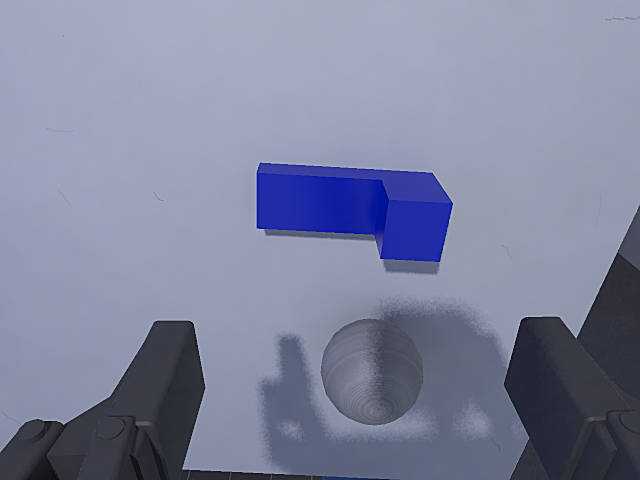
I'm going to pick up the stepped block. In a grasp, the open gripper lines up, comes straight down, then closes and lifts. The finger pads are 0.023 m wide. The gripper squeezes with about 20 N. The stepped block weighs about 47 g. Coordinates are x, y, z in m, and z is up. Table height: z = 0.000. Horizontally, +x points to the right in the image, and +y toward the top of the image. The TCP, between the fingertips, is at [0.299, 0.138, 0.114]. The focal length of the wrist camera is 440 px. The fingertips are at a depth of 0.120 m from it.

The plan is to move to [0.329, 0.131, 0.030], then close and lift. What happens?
It's held firmly, and lifts cleanly.

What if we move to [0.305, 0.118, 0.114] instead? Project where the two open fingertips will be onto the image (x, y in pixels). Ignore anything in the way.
[228, 407] and [516, 404]

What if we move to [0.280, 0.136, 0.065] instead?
[179, 267] and [407, 264]

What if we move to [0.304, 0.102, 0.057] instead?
[254, 324] and [454, 322]

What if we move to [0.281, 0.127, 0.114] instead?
[141, 383] and [440, 380]

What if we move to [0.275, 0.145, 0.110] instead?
[113, 325] and [424, 322]

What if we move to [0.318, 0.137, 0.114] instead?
[271, 358] and [580, 355]
